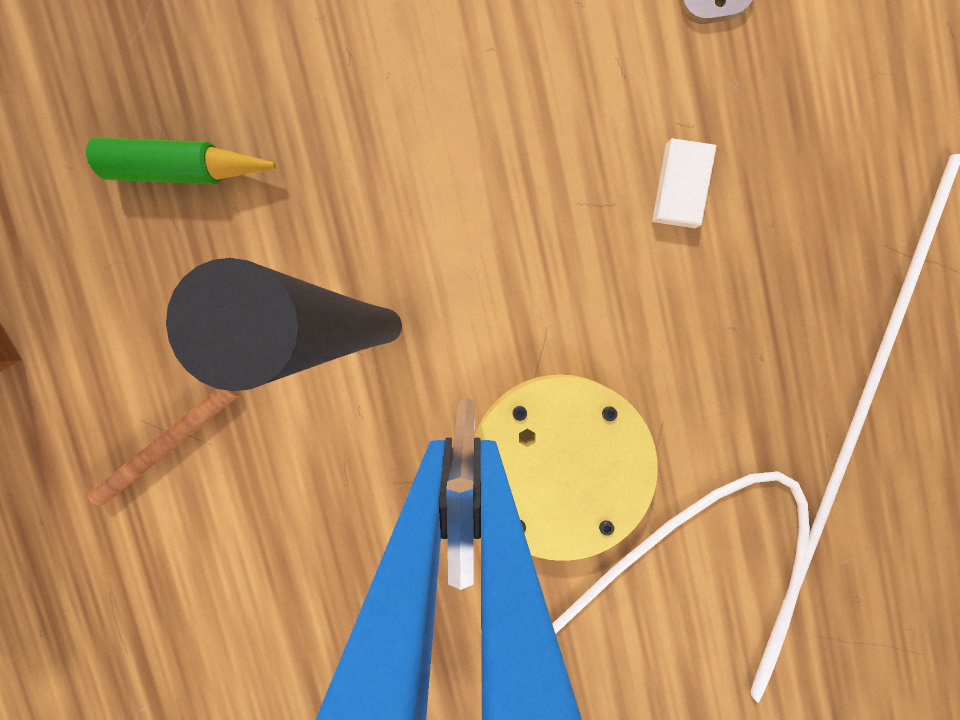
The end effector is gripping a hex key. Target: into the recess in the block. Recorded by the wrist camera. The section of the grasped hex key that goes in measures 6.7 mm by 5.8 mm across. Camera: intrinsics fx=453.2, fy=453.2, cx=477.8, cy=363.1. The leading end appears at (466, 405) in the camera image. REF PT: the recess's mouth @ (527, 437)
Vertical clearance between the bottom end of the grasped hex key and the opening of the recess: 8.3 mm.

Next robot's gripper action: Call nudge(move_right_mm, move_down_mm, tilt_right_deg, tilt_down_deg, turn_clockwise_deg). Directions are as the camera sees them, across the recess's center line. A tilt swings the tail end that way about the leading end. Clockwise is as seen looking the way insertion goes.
nudge(22.0, 13.4, -1, -10, 0)
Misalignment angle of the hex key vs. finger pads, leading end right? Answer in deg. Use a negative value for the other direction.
0
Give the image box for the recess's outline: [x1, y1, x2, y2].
[518, 429, 535, 446]
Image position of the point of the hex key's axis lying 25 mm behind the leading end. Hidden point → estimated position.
(464, 434)
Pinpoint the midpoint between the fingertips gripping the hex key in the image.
(463, 452)
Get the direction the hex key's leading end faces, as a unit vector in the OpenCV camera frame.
[0.00, -0.25, 0.97]
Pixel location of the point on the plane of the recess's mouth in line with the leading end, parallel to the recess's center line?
(467, 401)
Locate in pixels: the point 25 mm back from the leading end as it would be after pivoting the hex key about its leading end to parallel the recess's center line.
(463, 420)
